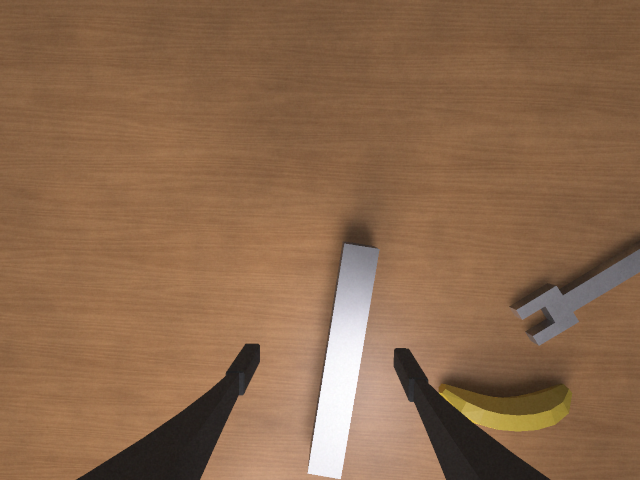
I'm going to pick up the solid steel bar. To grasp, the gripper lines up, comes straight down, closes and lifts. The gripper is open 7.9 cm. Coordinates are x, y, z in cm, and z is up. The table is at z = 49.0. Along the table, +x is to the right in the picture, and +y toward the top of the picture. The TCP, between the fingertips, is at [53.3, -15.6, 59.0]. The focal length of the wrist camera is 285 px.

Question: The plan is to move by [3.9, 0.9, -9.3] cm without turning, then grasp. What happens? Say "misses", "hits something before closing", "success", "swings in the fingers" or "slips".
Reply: swings in the fingers

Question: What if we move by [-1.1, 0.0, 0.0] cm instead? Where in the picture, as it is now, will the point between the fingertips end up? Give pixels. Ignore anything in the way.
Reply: [307, 355]

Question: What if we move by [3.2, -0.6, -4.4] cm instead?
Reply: [370, 336]
